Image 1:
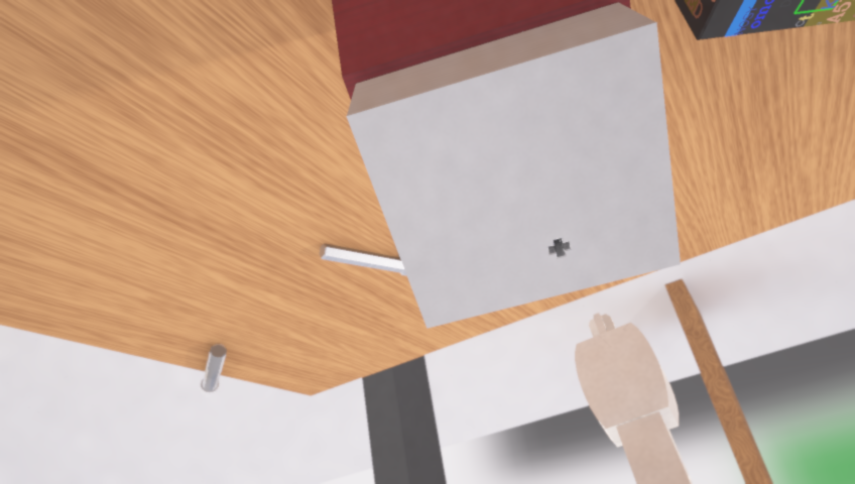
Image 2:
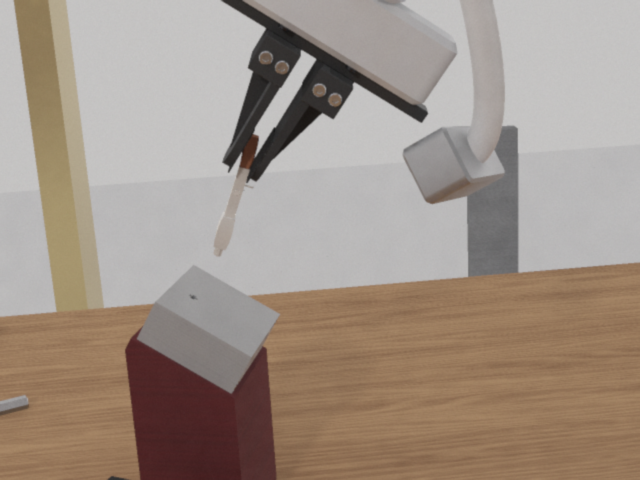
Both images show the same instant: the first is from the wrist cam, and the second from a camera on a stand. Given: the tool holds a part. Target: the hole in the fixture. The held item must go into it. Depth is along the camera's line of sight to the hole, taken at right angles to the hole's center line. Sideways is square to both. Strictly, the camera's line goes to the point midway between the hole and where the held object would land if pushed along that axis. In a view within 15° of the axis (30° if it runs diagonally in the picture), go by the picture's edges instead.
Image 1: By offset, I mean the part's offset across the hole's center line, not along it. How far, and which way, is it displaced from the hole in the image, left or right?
1.5 mm right

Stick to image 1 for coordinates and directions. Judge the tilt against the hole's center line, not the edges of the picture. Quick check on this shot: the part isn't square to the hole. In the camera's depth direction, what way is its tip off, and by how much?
Toward the camera, 9.1°

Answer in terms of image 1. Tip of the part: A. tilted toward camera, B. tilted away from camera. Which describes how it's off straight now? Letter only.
A

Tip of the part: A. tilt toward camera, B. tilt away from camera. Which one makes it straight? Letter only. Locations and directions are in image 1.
B

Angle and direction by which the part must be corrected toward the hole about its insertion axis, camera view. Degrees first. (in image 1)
13.2° clockwise

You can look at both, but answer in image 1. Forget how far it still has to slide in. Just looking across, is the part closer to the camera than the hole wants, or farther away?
closer

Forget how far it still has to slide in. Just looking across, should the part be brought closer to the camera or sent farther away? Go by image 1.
farther away
